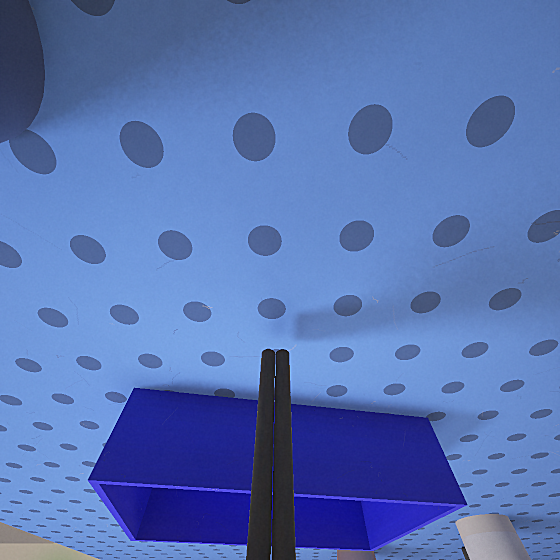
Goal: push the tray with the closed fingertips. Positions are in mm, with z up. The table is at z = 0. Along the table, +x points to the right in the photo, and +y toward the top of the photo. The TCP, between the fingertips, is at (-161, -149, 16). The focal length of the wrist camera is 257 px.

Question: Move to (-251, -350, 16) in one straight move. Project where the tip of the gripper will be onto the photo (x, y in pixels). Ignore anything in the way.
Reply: (176, 502)

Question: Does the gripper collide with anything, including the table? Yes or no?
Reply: Yes

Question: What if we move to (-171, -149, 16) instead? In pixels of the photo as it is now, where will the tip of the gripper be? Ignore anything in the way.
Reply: (250, 360)

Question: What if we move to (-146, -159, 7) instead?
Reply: (306, 358)
